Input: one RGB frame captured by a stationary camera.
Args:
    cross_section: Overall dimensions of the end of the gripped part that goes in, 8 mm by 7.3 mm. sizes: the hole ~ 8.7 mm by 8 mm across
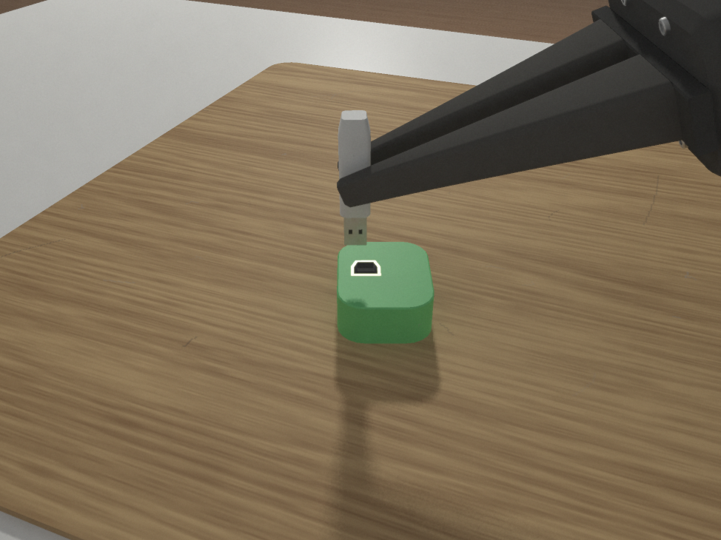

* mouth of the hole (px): [365, 268]
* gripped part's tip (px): [355, 240]
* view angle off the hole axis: 57°
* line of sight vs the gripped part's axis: 59°
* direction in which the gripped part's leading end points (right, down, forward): [0.02, 0.83, 0.56]
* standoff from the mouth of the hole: 11.9 mm
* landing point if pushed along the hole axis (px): [355, 268]
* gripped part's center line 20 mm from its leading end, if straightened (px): [355, 190]
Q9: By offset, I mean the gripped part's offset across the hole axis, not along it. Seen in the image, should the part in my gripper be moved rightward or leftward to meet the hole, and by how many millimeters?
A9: Rightward, 3.8 mm
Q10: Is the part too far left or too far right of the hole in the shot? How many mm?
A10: Left, 3.8 mm
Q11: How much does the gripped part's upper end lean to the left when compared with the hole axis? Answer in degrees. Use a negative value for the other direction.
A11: 1
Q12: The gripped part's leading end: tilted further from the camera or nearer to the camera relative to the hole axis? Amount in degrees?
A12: 0°
